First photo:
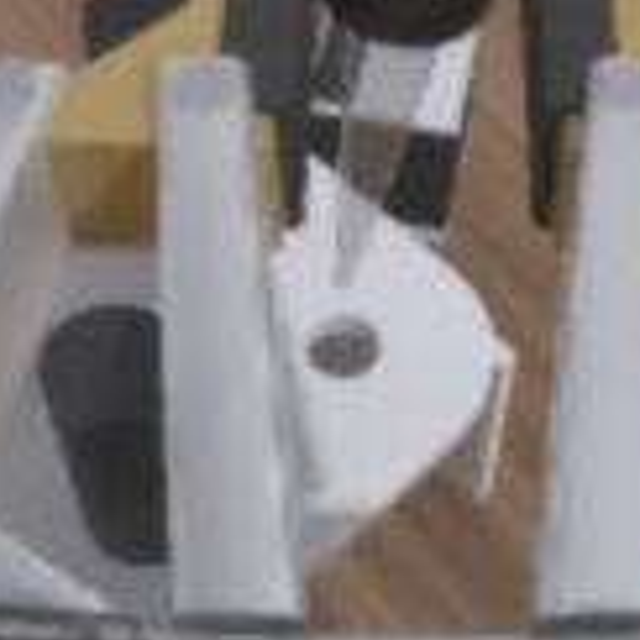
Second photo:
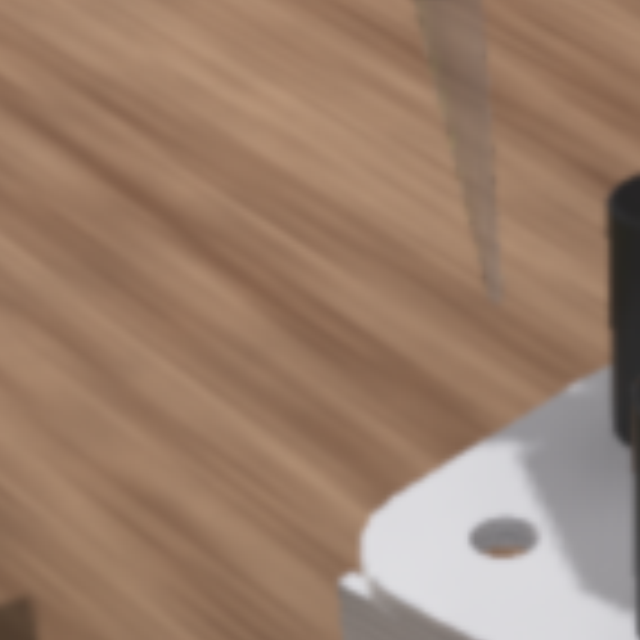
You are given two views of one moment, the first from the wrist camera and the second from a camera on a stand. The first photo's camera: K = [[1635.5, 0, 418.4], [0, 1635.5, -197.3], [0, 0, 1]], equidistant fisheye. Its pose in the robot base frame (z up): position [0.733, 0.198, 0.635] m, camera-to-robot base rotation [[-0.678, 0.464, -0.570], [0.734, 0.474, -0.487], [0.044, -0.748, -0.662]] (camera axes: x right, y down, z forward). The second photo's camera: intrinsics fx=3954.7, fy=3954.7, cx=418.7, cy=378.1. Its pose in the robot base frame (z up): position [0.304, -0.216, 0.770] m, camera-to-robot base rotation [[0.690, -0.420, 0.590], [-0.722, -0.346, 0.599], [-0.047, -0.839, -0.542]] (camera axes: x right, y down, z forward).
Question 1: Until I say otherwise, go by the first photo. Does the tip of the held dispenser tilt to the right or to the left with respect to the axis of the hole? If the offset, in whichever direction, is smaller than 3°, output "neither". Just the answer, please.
left
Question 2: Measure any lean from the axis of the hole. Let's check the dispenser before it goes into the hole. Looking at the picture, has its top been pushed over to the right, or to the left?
Right
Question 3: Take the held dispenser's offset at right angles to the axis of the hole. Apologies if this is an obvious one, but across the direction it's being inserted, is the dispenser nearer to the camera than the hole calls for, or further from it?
nearer
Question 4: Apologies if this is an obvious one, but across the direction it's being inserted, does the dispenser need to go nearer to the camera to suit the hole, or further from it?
further
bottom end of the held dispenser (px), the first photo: [342, 285]
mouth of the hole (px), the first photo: [342, 345]
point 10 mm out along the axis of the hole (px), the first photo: [343, 310]
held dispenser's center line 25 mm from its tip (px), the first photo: [366, 166]
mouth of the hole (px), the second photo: [504, 537]
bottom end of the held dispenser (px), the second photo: [495, 299]
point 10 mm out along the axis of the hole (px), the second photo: [501, 482]
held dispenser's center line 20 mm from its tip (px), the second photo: [477, 182]
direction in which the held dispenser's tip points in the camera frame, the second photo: [0.14, 0.83, 0.54]
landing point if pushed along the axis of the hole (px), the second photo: [504, 495]
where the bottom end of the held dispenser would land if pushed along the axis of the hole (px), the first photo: [340, 414]
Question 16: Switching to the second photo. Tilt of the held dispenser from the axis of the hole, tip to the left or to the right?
right
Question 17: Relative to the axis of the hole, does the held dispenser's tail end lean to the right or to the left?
left
